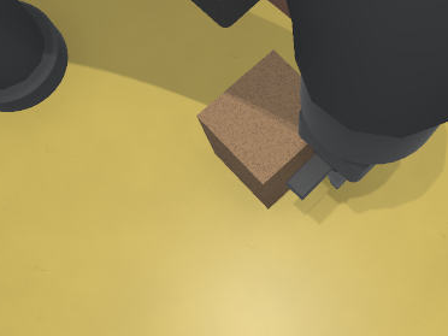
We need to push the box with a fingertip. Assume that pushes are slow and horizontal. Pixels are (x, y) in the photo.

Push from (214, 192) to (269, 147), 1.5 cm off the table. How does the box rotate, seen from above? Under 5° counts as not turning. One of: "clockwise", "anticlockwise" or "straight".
straight
